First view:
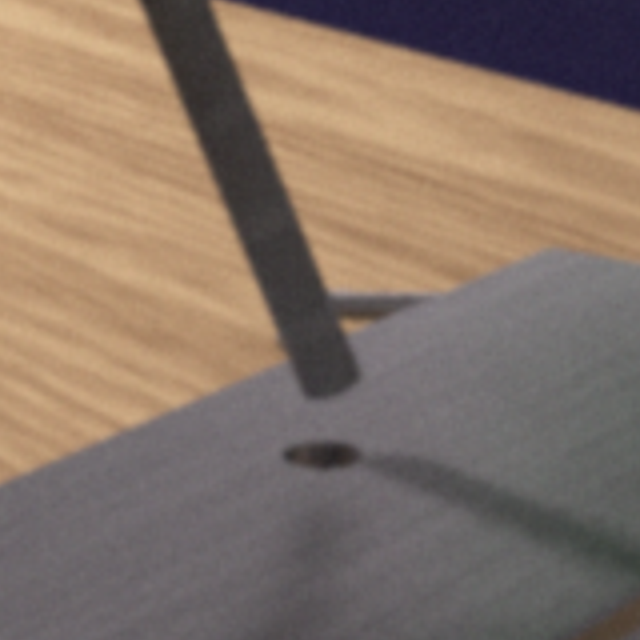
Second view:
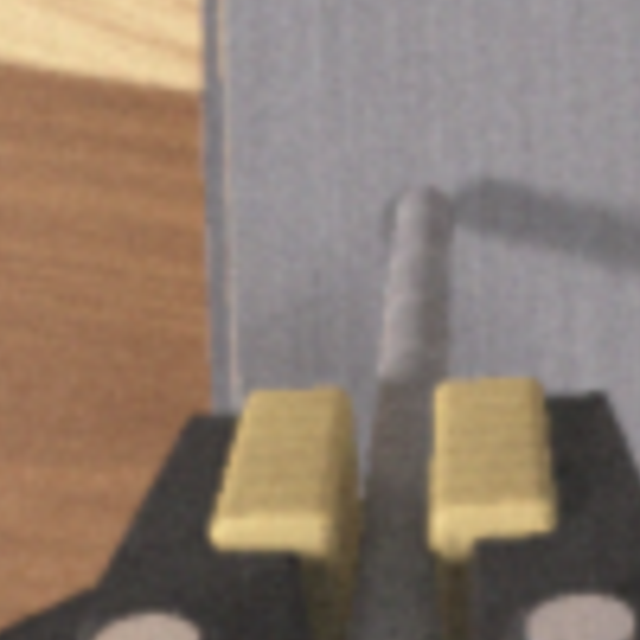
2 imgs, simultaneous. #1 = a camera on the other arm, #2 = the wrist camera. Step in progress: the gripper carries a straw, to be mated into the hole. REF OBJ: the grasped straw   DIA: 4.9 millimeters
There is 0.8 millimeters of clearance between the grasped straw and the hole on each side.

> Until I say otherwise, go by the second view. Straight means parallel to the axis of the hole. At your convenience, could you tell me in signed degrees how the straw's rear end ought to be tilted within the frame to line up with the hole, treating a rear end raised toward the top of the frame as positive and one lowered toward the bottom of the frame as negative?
+18°
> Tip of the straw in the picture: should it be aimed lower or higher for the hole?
lower
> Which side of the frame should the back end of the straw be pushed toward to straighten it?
Right
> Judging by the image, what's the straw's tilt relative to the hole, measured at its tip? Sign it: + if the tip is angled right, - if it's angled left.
12°
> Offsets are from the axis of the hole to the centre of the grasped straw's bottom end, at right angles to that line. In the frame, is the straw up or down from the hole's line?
It's up from the line in the frame.
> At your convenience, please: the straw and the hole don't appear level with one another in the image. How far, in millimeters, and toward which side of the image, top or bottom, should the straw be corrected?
Toward the bottom, 1.3 mm
